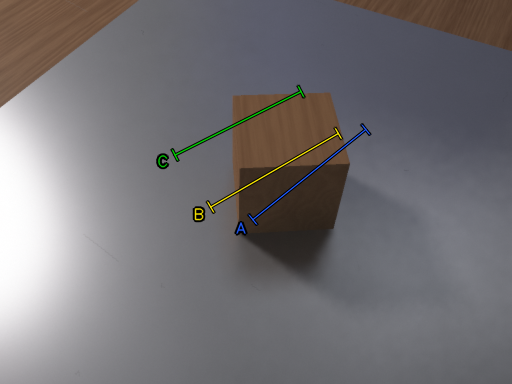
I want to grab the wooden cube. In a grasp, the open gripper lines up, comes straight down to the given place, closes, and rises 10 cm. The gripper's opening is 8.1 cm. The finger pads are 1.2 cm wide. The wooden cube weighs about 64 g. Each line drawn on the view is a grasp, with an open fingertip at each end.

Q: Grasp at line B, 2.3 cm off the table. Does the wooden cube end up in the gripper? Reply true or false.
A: true
